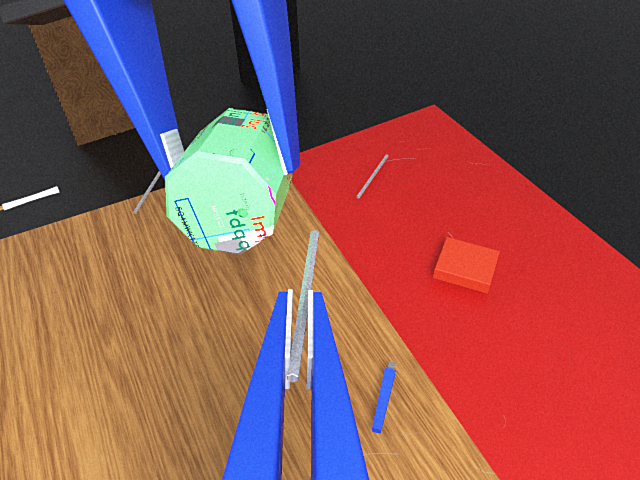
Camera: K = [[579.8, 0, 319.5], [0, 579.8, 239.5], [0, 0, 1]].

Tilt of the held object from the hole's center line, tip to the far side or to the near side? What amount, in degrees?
Near side, 1°

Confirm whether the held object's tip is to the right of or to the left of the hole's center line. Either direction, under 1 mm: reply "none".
Right

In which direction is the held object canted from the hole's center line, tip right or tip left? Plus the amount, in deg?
Left, 3°

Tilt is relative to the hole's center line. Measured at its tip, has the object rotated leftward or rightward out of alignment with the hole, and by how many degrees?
Leftward, 3°

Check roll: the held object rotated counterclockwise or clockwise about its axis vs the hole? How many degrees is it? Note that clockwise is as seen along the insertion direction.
Can't tell exactly from this view: probably between 27° clockwise and 3° counterclockwise. I'd look again from closer, or from another side.
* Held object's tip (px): (314, 233)
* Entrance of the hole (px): (242, 213)
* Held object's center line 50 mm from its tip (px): (299, 335)
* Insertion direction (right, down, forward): [0.12, -0.53, 0.84]
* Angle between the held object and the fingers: 7°

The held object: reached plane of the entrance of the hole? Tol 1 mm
No
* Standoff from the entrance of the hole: 3 mm
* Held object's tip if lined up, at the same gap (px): (239, 218)
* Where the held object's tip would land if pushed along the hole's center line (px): (316, 228)
